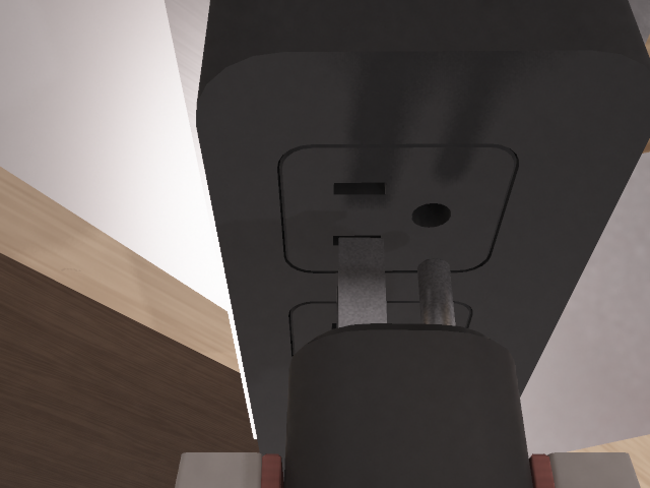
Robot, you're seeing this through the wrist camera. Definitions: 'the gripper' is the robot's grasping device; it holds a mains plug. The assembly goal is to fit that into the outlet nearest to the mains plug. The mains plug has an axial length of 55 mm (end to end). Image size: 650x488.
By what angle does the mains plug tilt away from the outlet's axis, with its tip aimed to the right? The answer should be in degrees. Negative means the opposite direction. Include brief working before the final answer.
Tip at (393, 264)
30 mm back along its center line: (403, 463)
If it were straight, that would be at (407, 463)
The difference has a component of 4.2 px to the left
At about 8.03 px/mm, that's 4.2 / 8.03 = 0.5 mm
Its tail end leans asin(0.5 / 30) = 1° that way, so its tip points to the right
Answer: 1

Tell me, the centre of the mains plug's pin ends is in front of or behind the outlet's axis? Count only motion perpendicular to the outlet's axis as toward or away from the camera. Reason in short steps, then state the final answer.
Tip at (393, 264), outlet at (392, 215)
Gap along the axis ≈ 7.2 mm
Pushed straight in, it lands at (390, 226)
Its miss has a component of 10.1 px away from the viewer
Scale that way ≈ 3.98 px/mm
Offset = 10.1 / 3.98 = 2.5 mm
Answer: behind
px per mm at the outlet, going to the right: 6.7
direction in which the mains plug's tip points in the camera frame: [0.02, -0.82, 0.58]
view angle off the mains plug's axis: 56 degrees
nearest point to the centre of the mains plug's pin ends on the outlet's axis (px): (395, 254)
